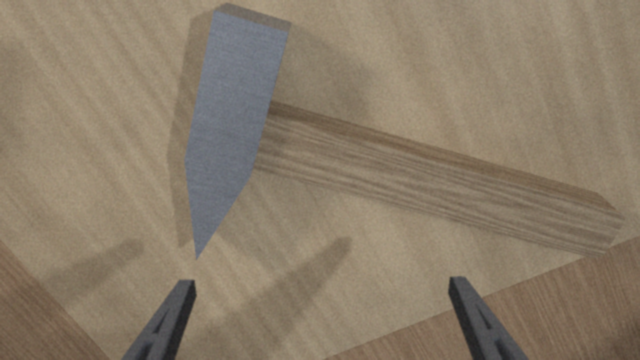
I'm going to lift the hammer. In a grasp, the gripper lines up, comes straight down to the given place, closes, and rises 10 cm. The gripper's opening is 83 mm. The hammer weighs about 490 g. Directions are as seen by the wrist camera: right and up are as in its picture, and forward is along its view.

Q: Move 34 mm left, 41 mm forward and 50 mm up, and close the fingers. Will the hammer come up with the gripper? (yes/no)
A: no
